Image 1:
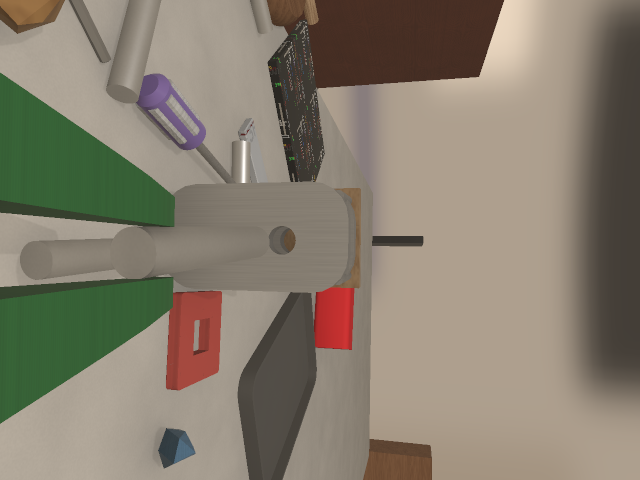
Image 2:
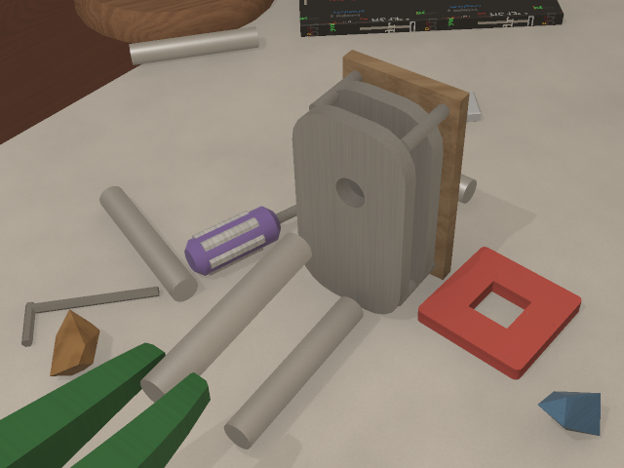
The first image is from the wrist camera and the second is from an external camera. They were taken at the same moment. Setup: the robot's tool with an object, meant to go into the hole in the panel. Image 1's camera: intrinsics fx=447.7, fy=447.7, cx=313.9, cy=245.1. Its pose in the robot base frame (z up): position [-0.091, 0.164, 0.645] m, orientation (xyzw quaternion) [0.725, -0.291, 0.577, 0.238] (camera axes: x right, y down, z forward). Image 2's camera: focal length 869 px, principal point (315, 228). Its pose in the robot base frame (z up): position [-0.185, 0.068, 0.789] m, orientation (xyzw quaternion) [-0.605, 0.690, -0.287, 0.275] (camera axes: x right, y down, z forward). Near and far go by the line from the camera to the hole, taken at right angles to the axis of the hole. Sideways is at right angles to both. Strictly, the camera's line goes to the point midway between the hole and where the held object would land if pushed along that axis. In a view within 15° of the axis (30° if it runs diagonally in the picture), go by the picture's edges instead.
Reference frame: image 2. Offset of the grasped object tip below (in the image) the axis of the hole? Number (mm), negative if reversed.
1.2
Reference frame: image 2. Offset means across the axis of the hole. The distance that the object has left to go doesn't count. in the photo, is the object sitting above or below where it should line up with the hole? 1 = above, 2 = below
2
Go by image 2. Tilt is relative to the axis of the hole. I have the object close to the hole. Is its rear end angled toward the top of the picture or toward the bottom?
Bottom
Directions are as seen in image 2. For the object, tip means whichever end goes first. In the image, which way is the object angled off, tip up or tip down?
Tip up
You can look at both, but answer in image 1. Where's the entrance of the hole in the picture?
(281, 240)
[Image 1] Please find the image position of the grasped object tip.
(254, 242)
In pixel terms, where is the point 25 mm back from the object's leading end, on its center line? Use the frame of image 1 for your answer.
(224, 244)
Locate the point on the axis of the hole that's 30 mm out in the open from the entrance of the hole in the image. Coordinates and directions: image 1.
(258, 239)
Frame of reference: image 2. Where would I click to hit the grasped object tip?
(297, 246)
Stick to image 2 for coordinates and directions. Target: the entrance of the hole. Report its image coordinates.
(350, 193)
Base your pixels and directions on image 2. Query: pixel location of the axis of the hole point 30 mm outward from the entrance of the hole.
(298, 241)
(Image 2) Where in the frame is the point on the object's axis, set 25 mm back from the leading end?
(251, 294)
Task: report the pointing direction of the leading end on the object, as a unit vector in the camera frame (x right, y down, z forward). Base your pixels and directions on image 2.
[0.57, -0.59, 0.56]
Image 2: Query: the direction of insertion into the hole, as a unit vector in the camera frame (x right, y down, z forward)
[0.60, -0.56, 0.57]
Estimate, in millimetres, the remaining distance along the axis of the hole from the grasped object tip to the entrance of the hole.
31.3 mm
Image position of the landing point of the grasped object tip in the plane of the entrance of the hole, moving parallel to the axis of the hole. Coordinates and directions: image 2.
(352, 195)
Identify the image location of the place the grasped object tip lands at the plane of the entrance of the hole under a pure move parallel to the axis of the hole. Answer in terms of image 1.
(279, 242)
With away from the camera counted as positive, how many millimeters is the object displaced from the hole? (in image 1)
0.9 mm
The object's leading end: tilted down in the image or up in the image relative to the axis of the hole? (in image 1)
Up
